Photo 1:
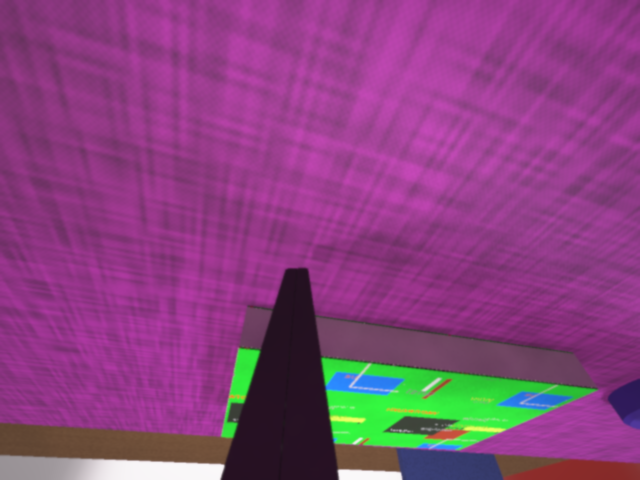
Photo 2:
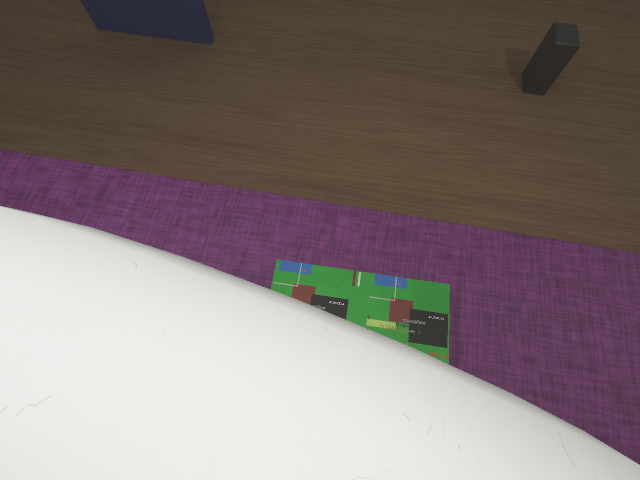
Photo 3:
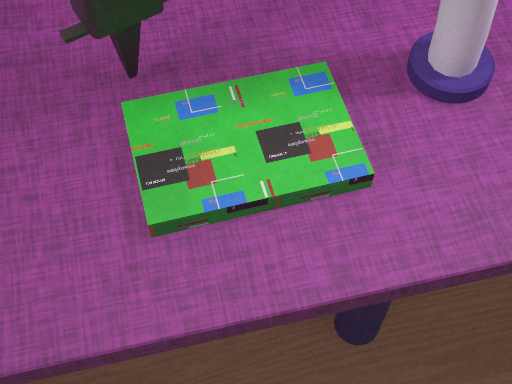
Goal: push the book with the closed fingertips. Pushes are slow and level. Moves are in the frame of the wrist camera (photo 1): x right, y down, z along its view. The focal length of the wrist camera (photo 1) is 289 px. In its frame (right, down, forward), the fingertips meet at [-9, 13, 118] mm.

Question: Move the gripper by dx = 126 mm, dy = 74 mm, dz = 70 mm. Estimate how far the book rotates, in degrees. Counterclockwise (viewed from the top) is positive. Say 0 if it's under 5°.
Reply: -12

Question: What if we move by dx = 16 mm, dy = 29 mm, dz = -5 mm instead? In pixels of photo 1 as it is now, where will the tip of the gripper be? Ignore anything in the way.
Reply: [337, 347]
